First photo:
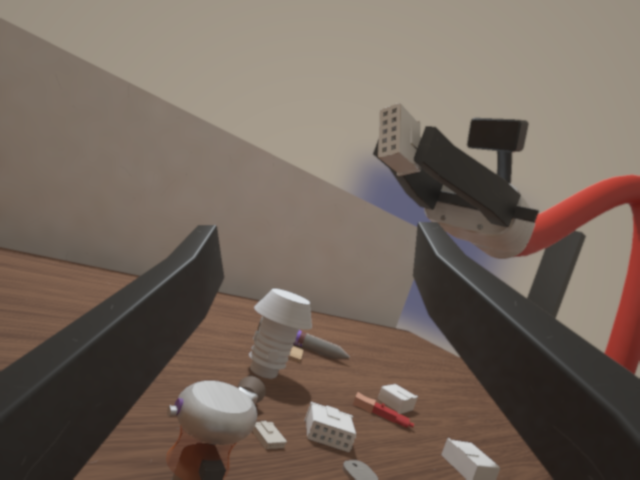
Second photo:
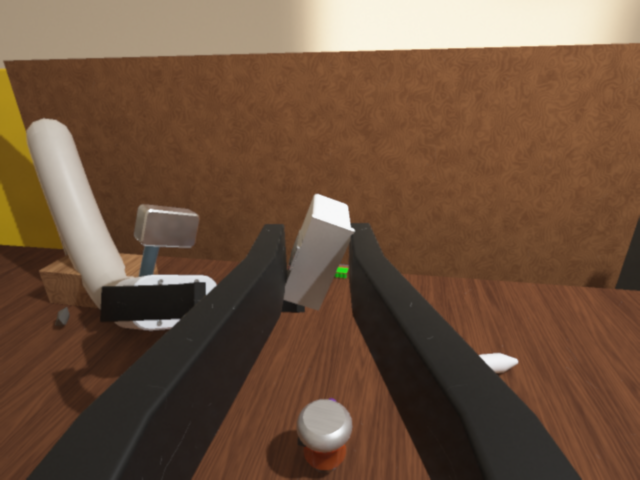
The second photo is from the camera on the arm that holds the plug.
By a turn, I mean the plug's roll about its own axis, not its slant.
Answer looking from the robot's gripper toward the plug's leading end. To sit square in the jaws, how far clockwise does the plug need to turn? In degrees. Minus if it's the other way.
-21.7
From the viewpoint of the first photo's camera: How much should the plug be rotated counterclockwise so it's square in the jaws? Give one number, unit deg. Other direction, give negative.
-21.7
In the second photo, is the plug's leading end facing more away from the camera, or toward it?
away
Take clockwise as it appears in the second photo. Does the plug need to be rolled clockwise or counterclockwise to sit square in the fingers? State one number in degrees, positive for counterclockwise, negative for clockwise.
+21.7
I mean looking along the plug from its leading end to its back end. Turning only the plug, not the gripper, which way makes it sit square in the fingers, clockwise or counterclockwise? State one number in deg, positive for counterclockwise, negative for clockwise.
-21.7
